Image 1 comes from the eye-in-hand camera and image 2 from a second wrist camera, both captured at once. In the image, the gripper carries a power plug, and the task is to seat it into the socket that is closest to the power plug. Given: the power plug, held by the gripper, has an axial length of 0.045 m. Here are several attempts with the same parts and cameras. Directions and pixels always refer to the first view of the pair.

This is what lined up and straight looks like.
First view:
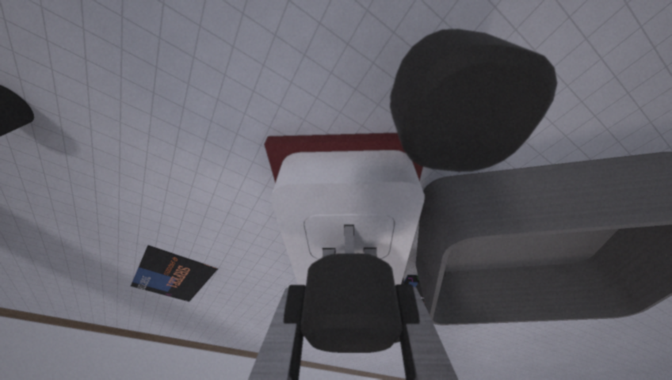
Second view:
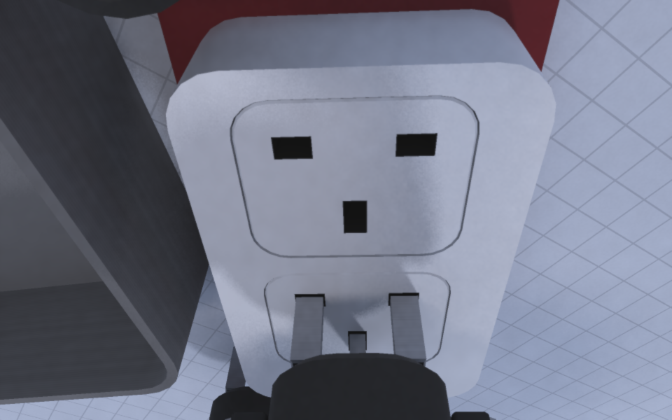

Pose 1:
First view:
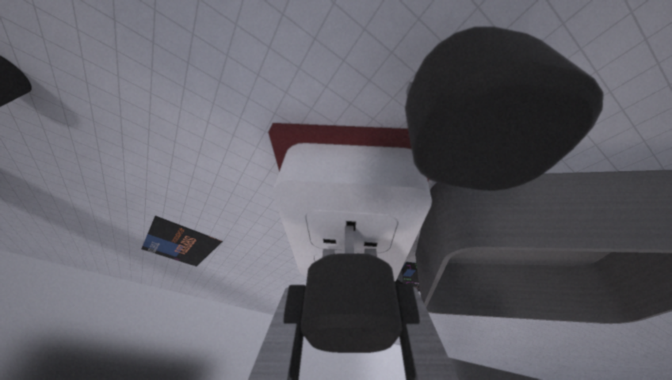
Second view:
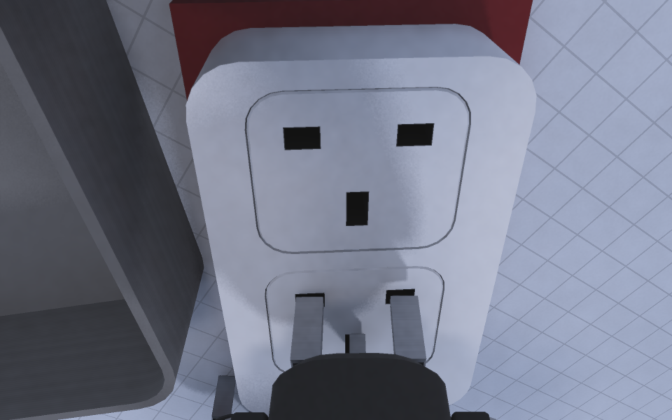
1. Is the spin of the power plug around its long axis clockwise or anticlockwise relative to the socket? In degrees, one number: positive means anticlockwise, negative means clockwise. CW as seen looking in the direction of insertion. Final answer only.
2
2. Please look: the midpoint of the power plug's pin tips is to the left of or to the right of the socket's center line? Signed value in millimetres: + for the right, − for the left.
0
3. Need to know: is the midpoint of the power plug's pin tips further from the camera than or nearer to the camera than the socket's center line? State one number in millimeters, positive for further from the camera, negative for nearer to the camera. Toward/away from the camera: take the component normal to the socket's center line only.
3
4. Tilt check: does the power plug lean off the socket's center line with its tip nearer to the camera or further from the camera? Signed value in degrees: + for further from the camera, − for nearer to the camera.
7
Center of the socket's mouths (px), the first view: [350, 233]
